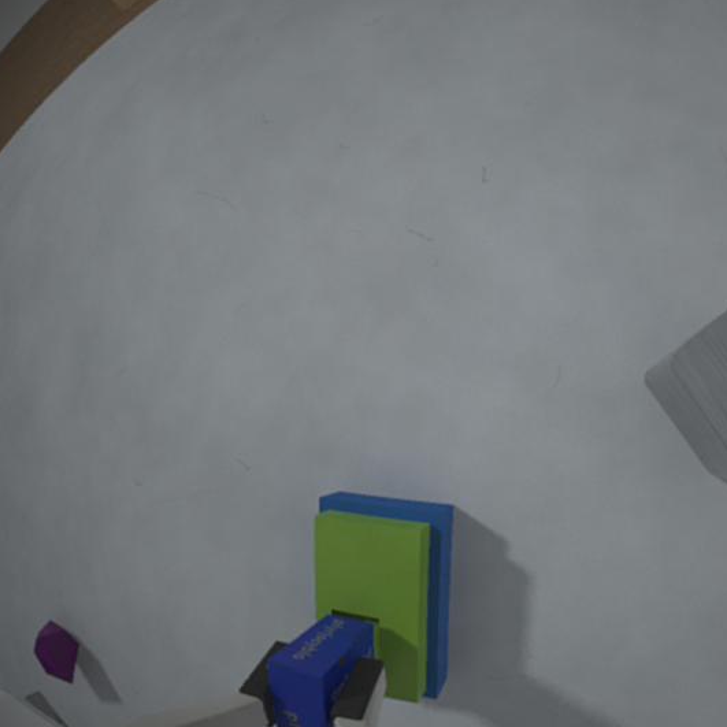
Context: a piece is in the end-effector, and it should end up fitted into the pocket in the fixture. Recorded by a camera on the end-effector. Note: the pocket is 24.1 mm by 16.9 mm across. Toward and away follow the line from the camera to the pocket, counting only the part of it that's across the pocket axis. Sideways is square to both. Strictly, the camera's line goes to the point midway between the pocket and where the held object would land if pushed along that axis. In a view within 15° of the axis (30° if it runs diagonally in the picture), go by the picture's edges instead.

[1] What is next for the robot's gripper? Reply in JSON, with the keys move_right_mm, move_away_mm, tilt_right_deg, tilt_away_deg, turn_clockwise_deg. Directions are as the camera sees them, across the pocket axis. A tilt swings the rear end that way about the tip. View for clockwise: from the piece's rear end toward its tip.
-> {"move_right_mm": 0.1, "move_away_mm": 0.0, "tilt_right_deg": 0, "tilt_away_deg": 0, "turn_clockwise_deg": 0}
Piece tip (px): (351, 650)
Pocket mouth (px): (355, 646)
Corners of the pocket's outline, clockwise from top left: (331, 608), (379, 618), (380, 682), (333, 671)
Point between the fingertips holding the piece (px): (329, 666)
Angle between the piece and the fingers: 11°
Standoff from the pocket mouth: 3.3 mm
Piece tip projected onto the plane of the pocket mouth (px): (355, 646)
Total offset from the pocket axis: 0.1 mm
